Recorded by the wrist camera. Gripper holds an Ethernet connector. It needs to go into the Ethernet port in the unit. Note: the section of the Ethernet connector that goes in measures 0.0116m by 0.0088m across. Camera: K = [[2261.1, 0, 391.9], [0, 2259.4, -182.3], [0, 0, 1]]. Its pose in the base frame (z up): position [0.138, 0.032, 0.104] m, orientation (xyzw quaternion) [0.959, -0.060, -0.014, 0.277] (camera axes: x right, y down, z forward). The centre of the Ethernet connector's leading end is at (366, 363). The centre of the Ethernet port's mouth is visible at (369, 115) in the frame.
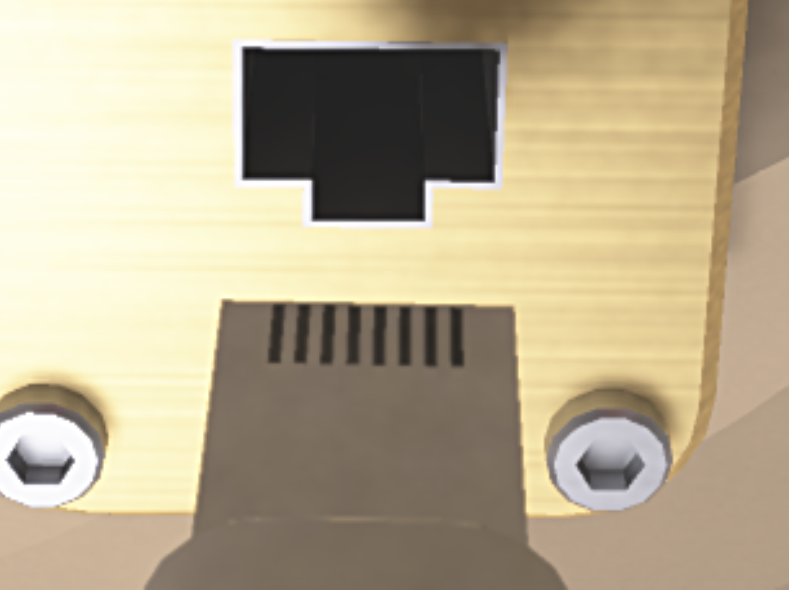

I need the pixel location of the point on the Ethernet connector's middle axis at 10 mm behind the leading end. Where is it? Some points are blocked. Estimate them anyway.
(360, 546)
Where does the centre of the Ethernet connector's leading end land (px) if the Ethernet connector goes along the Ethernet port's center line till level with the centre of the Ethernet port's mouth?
(367, 148)
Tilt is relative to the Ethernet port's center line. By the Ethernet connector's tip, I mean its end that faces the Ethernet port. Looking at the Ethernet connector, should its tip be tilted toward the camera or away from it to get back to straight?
away
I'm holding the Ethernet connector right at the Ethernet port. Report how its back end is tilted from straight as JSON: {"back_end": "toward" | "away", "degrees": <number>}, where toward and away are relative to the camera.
{"back_end": "away", "degrees": 5}
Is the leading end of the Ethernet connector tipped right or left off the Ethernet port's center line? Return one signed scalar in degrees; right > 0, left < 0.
+1
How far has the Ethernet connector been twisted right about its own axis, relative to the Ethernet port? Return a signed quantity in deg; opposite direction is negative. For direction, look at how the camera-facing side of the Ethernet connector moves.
0
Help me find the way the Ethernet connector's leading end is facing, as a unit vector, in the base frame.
[0.01, -0.10, -0.99]
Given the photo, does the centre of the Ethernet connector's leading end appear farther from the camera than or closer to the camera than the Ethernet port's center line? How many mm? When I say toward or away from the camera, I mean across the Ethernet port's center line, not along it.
farther, 1.8 mm
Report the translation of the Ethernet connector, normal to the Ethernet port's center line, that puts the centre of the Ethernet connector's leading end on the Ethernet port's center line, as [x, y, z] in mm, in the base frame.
[0.3, 1.7, -0.3]
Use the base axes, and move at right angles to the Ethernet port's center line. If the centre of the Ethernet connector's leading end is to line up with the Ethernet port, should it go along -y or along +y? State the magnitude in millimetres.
+y, 1.7 mm
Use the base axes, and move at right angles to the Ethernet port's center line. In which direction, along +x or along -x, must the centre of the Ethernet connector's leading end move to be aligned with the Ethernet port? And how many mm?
+x, 0.3 mm
